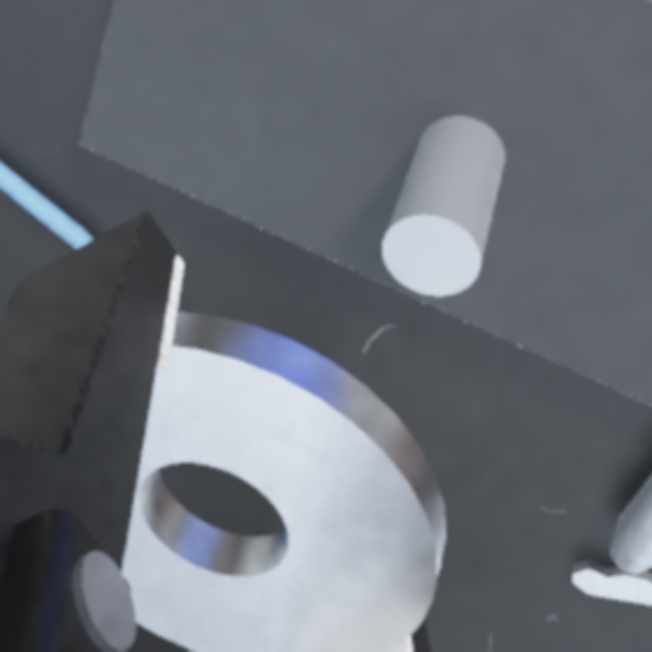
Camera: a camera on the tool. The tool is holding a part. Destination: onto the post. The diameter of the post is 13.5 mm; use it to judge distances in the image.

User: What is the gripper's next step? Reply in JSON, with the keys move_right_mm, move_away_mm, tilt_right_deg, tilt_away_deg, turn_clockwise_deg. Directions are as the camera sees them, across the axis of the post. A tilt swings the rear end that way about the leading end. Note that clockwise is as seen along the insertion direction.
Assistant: {"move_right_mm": 12.4, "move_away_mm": 9.2, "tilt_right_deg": 0, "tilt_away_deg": 0, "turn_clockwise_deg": 0}

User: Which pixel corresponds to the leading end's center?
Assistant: (229, 482)

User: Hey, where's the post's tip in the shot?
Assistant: (430, 256)

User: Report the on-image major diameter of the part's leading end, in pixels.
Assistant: 438 px

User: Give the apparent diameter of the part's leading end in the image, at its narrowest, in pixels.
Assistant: 281 px

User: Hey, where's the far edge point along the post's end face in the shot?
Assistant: (417, 291)

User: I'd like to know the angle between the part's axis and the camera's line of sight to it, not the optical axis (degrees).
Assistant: 52 degrees

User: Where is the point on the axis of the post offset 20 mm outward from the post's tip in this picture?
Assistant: (402, 352)

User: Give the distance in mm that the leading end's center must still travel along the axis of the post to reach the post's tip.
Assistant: 55.0 mm

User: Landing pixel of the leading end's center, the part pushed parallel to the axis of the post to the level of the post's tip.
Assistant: (362, 172)

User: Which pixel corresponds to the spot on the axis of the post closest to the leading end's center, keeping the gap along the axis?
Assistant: (331, 591)

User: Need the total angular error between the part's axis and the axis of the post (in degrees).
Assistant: 0 degrees
